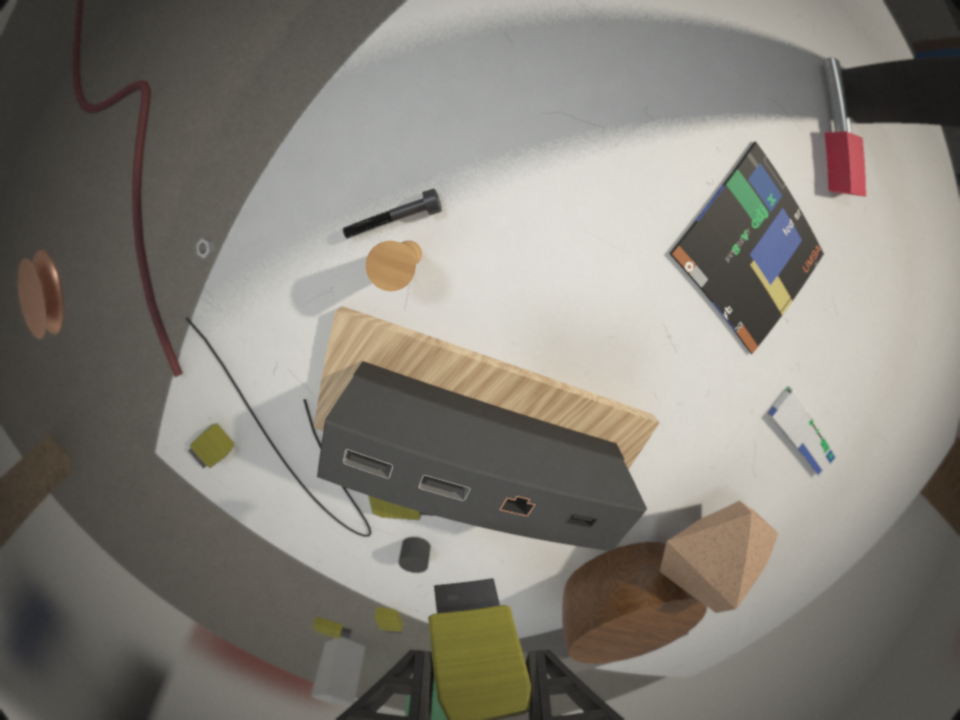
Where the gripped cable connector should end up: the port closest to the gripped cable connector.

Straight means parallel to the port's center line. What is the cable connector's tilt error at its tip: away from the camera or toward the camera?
The tip is off by 3° toward the camera.
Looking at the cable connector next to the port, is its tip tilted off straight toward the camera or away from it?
Its tip is tilted off toward the camera.
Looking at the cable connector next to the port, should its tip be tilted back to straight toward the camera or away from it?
Its tip should be tilted back away from the camera.
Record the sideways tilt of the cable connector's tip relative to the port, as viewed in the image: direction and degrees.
Left, 10°
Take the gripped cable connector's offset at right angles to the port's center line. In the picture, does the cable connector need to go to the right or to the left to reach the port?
It needs to go to the left.
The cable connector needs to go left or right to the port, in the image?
Left
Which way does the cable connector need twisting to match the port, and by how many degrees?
Clockwise, 21°
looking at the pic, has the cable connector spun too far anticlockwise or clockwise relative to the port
anticlockwise
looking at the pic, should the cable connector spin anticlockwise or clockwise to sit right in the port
clockwise
